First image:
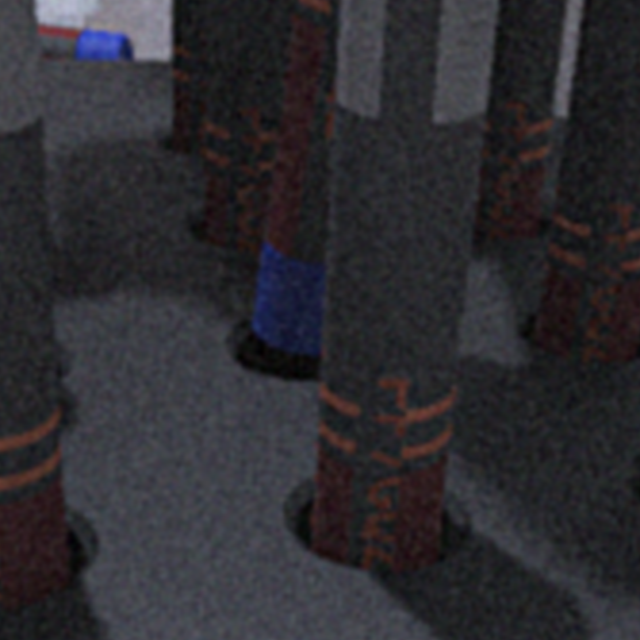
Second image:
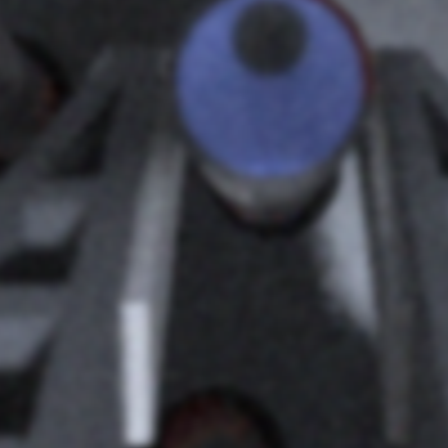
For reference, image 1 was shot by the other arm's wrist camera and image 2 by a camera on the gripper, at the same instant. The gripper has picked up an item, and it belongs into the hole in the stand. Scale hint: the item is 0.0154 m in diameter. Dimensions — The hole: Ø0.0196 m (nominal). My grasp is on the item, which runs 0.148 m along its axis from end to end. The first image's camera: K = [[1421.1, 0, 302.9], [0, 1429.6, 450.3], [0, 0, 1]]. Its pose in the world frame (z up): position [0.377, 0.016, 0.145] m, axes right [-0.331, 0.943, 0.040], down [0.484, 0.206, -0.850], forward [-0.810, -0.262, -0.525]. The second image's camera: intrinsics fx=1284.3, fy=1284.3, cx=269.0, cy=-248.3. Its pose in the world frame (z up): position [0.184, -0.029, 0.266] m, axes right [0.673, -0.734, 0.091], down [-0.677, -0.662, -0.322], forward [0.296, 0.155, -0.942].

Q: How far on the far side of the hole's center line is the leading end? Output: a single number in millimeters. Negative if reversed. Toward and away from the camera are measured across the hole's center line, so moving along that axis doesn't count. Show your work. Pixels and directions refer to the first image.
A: Leading end at (303, 334), hole at (301, 344)
Gap along the axis ≈ 0.8 mm
Pushed straight in, it lands at (303, 339)
Its miss has a component of 5.6 px away from the camera
Scale that way ≈ 3.14 px/mm
Offset = 5.6 / 3.14 = 1.8 mm
Final answer: 1.8
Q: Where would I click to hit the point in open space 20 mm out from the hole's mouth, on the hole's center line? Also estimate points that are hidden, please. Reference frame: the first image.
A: (307, 216)
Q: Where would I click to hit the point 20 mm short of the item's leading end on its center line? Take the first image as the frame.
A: (323, 207)
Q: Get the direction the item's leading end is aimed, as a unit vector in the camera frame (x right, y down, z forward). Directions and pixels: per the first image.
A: [-0.14, 0.84, 0.52]
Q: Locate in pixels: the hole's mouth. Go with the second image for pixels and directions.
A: (274, 163)
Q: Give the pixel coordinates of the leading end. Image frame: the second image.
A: (269, 173)
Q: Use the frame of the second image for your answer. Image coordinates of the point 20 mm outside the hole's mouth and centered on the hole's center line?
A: (287, 160)
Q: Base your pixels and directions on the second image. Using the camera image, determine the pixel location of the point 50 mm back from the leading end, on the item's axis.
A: (269, 150)
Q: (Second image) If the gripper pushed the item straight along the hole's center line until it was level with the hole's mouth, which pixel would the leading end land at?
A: (268, 173)
